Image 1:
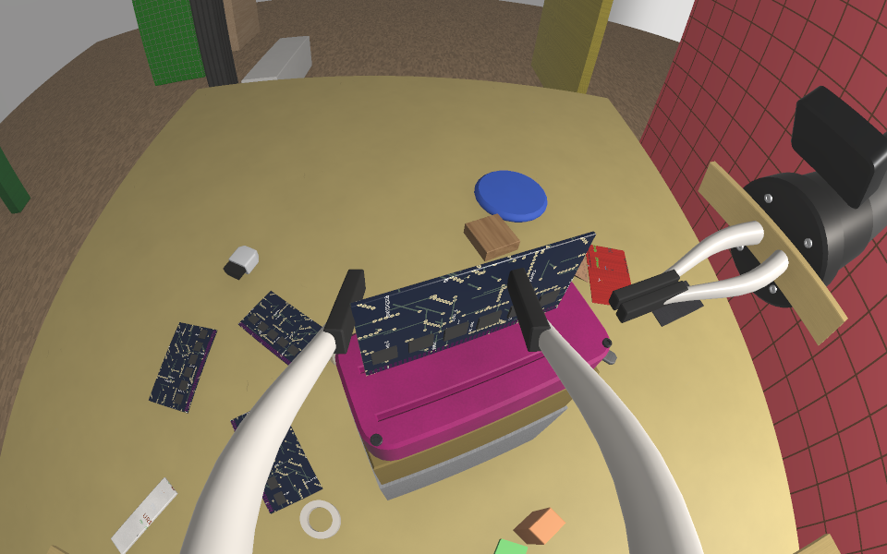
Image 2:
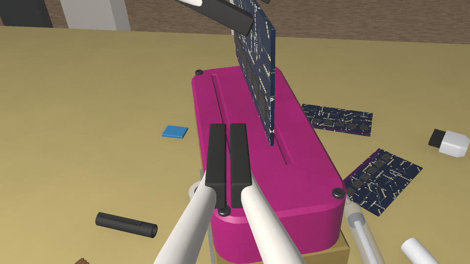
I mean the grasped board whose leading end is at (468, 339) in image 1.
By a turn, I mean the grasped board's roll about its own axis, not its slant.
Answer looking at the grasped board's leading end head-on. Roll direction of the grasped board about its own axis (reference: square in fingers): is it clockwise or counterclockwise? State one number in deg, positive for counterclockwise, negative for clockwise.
-22
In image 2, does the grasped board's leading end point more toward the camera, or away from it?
Away
